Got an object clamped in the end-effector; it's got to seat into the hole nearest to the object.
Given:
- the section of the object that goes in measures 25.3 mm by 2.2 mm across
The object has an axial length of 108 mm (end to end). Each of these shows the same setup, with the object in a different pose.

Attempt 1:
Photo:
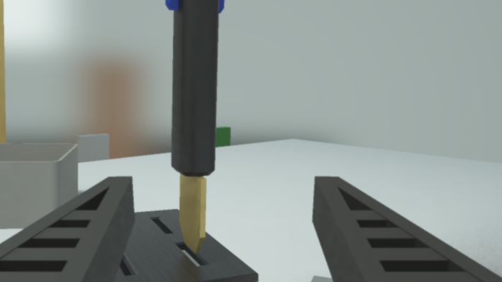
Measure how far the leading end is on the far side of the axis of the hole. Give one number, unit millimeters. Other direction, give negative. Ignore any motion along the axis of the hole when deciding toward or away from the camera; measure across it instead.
0.0

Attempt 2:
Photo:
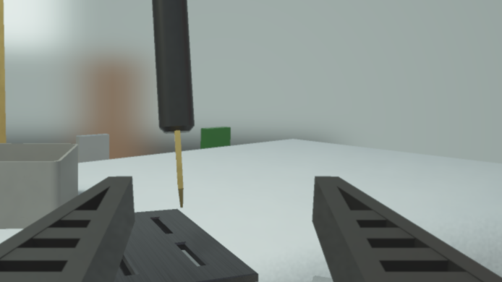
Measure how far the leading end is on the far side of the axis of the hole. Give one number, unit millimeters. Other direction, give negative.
+6.2
